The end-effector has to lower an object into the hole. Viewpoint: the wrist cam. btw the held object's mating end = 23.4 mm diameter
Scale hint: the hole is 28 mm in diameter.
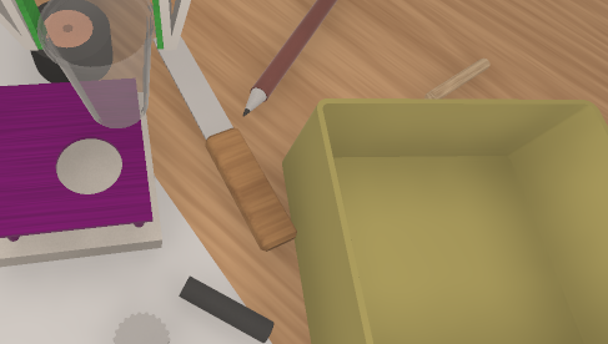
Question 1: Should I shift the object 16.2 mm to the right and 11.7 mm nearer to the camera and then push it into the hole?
Not yet. That move goes the wrong way. Swing the object's top 5.4° to the right, pivoting on its bottom. Shift the object 16.2 mm to the left and 11.7 mm nearer to the camera. Then slide it straight in.
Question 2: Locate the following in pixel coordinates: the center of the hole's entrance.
[89, 164]
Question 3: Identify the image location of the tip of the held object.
[118, 103]
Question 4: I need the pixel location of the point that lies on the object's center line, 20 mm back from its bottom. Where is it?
[109, 69]
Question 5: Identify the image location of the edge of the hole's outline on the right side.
[121, 159]
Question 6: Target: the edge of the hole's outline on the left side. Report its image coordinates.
[55, 169]
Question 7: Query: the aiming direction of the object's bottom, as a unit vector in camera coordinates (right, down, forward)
[0.00, 0.40, 0.92]
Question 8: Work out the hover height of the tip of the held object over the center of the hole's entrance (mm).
24.7 mm
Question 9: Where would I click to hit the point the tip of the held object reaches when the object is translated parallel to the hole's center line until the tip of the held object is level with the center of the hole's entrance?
[122, 135]
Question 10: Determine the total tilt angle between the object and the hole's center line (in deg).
5.6°
